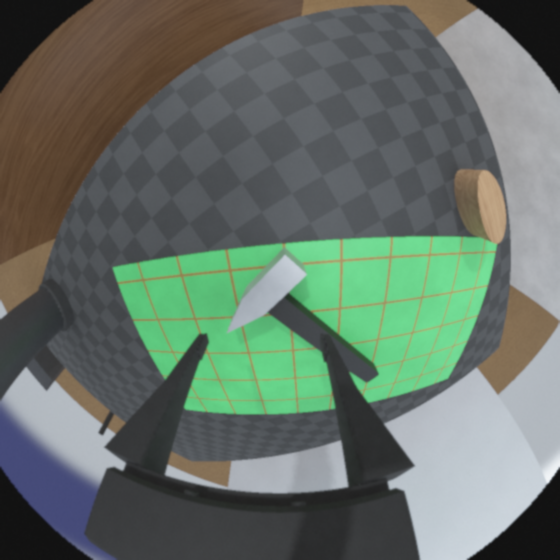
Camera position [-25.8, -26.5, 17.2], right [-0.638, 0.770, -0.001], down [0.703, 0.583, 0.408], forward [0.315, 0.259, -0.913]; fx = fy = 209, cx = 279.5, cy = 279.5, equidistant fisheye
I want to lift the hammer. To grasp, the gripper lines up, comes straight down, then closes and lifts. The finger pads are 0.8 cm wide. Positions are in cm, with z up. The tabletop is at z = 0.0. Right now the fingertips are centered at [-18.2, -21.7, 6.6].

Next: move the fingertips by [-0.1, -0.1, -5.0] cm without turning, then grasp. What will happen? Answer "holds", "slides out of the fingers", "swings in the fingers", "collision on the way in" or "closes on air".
holds

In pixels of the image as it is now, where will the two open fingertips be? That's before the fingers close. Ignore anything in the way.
[224, 300] and [310, 300]

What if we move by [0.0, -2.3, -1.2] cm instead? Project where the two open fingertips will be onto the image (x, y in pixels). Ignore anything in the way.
[186, 309] and [292, 310]

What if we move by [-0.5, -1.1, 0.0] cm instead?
[198, 324] and [314, 325]

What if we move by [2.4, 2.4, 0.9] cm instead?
[218, 379] and [320, 380]

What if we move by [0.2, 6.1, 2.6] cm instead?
[275, 406] and [377, 397]
